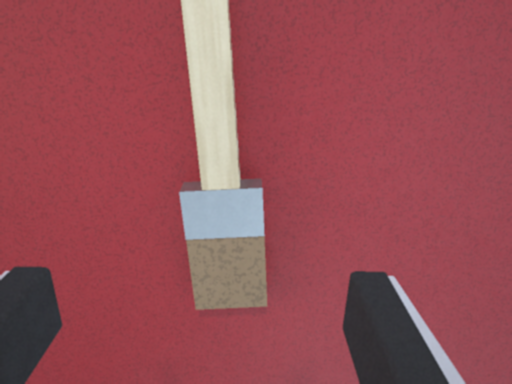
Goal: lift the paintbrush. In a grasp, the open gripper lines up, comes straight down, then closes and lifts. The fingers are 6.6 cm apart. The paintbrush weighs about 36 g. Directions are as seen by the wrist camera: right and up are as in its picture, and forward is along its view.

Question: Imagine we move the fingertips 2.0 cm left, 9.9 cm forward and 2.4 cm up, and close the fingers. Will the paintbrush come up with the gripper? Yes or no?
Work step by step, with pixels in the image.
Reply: Open fingertips: (123, 193) and (257, 195)
Their height above the table: 0.7 cm
Way in: a finger hits the paintbrush at (258, 214).
Answer: No
